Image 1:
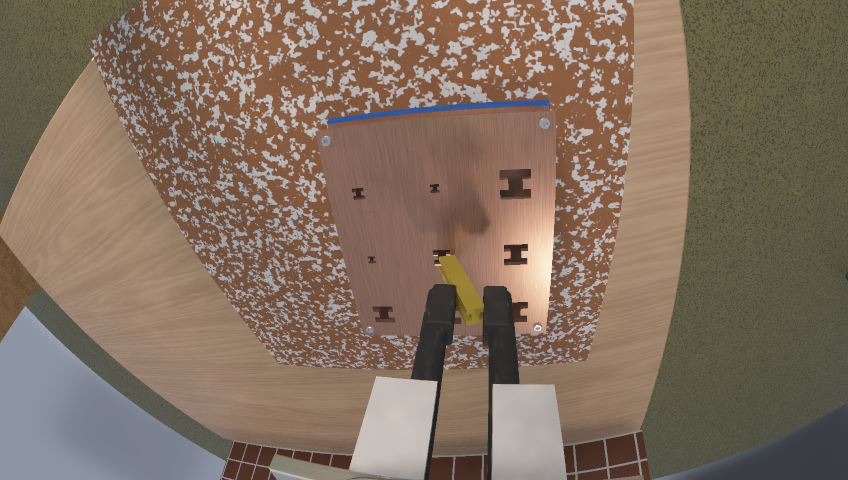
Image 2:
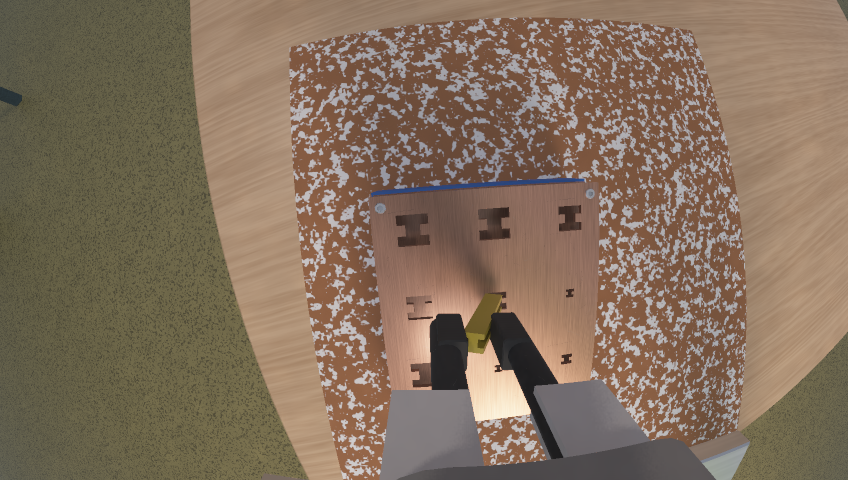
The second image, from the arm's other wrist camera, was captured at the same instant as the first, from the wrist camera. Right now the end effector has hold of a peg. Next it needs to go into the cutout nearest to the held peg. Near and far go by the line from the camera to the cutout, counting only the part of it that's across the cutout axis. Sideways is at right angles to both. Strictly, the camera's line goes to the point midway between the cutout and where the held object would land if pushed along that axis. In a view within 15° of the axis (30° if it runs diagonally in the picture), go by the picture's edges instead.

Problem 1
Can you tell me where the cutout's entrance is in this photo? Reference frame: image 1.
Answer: [442, 257]

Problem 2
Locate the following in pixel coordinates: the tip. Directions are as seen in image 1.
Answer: [446, 262]

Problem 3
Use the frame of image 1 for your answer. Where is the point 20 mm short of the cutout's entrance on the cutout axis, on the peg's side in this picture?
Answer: [438, 278]

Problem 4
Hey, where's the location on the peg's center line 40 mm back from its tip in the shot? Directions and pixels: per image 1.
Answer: [470, 307]

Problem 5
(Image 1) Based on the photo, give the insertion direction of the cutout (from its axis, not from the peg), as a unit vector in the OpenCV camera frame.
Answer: [0.13, -0.48, 0.87]

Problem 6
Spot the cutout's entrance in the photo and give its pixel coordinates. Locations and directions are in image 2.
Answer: [497, 301]

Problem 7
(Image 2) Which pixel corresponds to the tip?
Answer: [493, 302]

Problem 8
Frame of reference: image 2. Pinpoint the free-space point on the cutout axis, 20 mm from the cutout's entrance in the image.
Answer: [505, 315]

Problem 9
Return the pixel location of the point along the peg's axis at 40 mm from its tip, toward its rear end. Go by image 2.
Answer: [476, 335]

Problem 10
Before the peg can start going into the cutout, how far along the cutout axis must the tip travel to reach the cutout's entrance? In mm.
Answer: 3.6 mm

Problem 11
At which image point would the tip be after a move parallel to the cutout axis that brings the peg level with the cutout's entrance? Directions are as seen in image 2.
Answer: [492, 299]

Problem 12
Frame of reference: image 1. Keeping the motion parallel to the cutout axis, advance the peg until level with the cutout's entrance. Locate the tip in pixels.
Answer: [447, 259]

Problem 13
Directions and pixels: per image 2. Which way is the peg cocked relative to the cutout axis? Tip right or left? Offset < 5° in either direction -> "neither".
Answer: right

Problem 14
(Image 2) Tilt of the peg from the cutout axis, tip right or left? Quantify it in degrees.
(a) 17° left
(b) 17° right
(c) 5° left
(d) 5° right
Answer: b

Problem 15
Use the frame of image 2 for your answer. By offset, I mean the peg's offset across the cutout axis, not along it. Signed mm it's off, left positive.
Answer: 2.0 mm

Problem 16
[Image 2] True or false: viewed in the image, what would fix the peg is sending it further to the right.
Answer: True

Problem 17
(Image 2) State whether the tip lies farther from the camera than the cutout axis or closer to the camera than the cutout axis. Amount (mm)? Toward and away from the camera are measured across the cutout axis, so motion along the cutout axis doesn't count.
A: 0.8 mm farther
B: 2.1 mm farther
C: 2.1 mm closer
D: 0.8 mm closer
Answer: C

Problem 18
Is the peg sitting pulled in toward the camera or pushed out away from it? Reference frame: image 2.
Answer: Pulled in toward the camera, 2.1 mm.
